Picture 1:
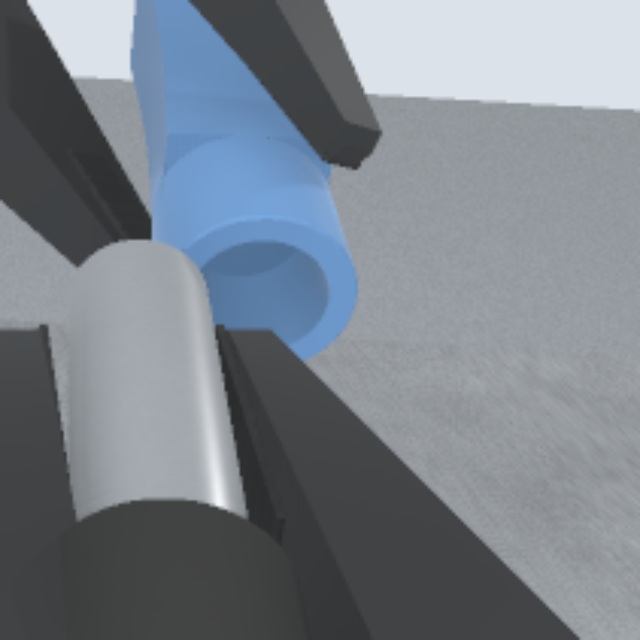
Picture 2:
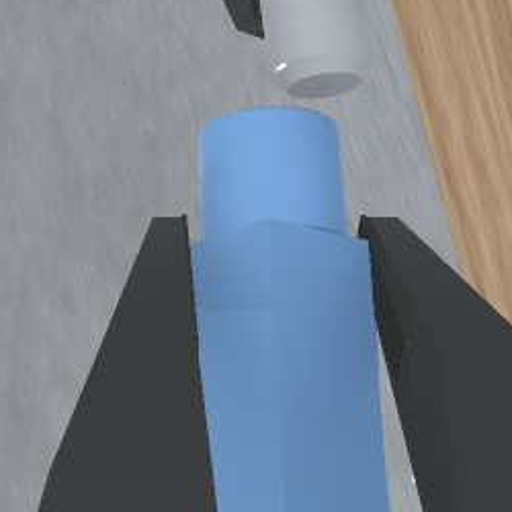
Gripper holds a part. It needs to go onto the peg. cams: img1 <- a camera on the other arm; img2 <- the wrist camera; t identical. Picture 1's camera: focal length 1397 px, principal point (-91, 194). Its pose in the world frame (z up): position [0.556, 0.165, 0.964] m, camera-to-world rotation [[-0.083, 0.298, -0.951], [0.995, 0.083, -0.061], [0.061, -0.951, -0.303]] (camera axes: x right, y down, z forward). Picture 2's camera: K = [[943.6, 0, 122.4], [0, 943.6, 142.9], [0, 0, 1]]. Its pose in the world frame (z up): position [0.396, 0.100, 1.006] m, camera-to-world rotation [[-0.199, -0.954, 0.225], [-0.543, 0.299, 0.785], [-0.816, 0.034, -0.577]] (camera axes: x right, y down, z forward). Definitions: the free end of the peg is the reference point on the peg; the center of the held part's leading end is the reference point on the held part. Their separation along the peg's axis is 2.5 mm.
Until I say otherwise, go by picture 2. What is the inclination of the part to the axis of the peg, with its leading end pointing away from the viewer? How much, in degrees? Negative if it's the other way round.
5
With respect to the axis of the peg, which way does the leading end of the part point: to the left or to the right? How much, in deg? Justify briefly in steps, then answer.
Leading end at (268, 133)
30 mm back along its center line: (280, 351)
If it were straight, that would be at (295, 352)
The difference has a component of 13.8 px to the left
At about 7.86 px/mm, that's 13.8 / 7.86 = 1.8 mm
Its tail end leans asin(1.8 / 30) = 3° that way, so its leading end points to the right
Final answer: Right, 3°
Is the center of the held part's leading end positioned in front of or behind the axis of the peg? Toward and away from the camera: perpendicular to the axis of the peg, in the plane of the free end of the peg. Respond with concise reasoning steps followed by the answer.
Picture 2: leading end at (268, 133), peg at (324, 86)
Picture 1: leading end at (258, 297), peg at (137, 290)
Let g be the gap along the axis, d the offset away from picture 2's camera, and s the offset to the right in picture 2
s ≈ -8.2 mm
In picture 2 it looks 5.3 mm out along the axis: 0.95 g + 0.33 d + 0.01 s = 5.3
In picture 1 it looks -1.6 mm out along the axis: 0.49 g - 0.73 d - 0.48 s = -1.6
Solving: g = 2.5 mm, d = 9.2 mm
Final answer: Behind
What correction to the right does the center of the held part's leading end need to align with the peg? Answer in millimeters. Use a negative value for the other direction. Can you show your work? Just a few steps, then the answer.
Leading end at (268, 133), peg at (324, 86)
Gap along the axis ≈ 2.5 mm
Pushed straight on, it lands at (265, 116)
Its miss has a component of 61.8 px to the left
Scale that way ≈ 7.57 px/mm
Offset = 61.8 / 7.57 = 8.2 mm
Final answer: 8.2
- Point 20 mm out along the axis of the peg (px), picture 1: (129, 203)
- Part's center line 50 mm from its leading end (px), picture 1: (211, 74)
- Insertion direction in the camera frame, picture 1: [-0.10, 0.43, -0.90]
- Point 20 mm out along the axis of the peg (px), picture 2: (346, 238)
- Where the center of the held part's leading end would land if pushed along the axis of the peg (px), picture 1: (261, 310)
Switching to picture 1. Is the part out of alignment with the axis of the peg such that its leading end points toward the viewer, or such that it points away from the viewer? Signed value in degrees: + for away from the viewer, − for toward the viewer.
6
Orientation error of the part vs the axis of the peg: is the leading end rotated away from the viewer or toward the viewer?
Away
